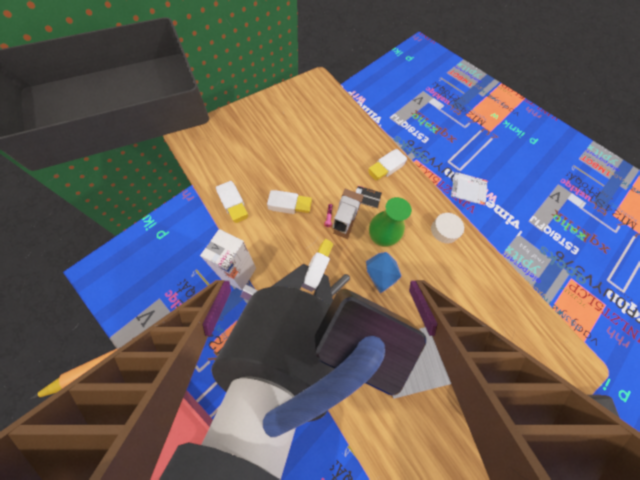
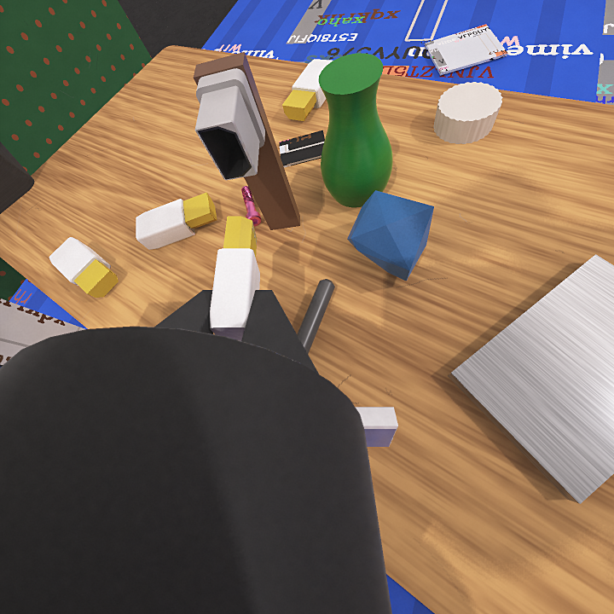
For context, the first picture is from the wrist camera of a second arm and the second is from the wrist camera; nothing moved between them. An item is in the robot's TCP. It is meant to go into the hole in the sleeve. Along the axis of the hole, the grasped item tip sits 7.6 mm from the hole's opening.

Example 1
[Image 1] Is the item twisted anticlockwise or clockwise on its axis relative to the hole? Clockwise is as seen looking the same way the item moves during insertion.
Clockwise
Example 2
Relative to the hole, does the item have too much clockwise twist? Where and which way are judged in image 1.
Yes.
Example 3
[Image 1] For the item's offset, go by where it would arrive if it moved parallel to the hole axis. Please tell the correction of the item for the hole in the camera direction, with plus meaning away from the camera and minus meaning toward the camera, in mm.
-32 mm
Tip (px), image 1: (327, 243)
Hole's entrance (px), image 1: (340, 226)
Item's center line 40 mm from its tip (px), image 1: (311, 278)
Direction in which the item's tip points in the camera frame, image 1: [0.39, -0.84, 0.39]
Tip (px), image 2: (243, 229)
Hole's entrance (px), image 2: (228, 154)
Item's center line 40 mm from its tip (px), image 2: (236, 312)
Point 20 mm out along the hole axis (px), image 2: (222, 197)
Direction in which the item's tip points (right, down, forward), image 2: [-0.01, -0.92, 0.40]
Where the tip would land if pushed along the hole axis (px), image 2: (244, 216)
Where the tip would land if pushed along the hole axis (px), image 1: (330, 237)
